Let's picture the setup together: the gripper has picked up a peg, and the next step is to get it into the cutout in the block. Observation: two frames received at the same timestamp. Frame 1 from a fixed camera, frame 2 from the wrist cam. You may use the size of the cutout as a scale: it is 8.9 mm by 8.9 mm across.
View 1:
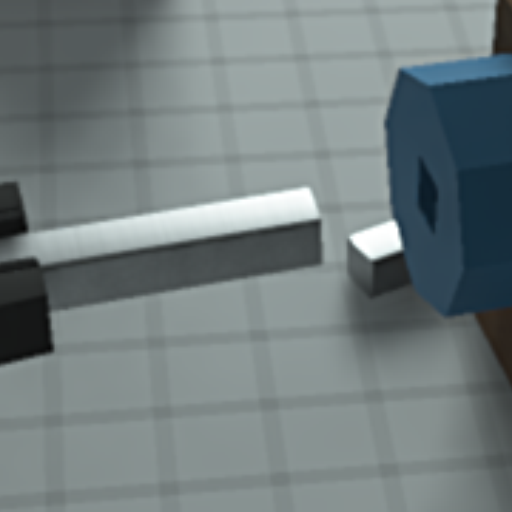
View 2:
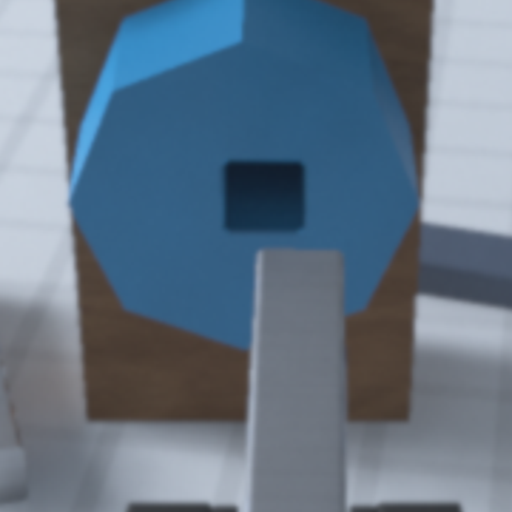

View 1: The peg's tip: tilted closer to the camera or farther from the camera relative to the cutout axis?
closer

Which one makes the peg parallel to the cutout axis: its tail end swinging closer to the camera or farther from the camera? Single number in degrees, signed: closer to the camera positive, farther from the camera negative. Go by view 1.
2

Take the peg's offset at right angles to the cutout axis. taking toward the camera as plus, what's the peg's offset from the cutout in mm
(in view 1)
+3.1 mm

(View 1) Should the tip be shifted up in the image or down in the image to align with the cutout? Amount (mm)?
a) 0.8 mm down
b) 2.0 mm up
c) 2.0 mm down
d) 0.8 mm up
b

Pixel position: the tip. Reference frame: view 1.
[314, 226]

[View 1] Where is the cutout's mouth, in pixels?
[426, 195]

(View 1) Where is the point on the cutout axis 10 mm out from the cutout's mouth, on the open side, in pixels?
[362, 205]

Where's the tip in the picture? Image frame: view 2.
[299, 285]

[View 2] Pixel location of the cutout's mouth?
[263, 197]

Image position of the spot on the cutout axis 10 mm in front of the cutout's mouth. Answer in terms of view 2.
[263, 245]

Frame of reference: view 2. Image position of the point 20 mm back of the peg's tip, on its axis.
[297, 409]

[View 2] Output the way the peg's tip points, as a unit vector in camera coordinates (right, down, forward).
[0.02, -0.63, 0.78]

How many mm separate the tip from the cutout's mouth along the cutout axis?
18.4 mm

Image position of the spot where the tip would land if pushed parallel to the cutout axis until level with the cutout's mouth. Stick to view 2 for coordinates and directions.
[297, 194]

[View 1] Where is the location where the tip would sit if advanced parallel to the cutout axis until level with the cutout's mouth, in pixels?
[434, 208]

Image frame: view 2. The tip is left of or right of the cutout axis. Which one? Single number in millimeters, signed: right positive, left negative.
3.7

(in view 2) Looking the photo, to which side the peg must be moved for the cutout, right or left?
Left
